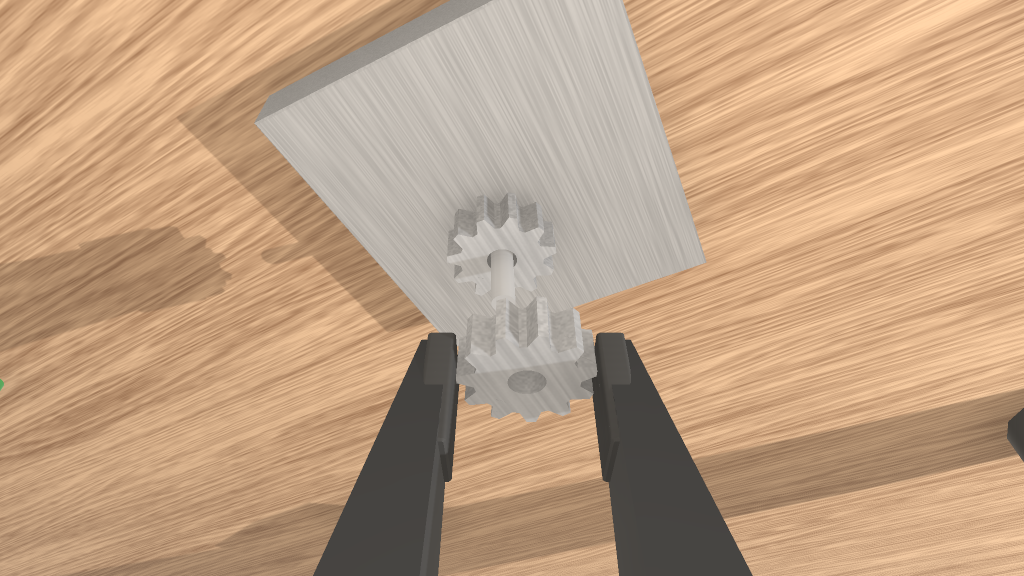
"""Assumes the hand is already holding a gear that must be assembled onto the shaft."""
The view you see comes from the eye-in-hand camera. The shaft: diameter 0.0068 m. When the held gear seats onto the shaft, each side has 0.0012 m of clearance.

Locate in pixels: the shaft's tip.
(503, 303)
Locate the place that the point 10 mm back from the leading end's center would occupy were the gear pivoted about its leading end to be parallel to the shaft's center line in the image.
(528, 375)
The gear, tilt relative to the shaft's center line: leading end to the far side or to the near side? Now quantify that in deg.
1.4° to the far side
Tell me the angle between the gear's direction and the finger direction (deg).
0.0
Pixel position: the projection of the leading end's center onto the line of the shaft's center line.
(505, 360)
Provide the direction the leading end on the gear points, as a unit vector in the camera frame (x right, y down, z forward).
[0.00, -0.69, 0.73]
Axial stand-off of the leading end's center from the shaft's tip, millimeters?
20.0 mm
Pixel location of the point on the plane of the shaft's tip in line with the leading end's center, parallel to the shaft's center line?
(522, 286)
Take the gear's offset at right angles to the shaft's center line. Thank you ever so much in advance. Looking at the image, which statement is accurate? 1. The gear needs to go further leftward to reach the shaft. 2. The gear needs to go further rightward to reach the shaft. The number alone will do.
1
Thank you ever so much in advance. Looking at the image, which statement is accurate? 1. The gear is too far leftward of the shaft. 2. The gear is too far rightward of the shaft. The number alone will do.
2
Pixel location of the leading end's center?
(526, 343)
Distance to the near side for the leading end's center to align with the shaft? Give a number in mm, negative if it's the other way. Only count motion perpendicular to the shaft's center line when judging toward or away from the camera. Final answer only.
-6.6
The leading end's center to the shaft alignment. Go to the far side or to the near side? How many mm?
6.6 mm to the far side
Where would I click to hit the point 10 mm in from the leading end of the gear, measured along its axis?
(526, 375)
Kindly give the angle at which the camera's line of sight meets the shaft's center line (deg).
46.9
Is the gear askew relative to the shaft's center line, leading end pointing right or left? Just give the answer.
right
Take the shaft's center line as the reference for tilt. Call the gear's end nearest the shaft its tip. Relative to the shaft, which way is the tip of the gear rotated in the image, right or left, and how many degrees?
Right, 2.0 degrees
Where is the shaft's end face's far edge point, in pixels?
(504, 311)
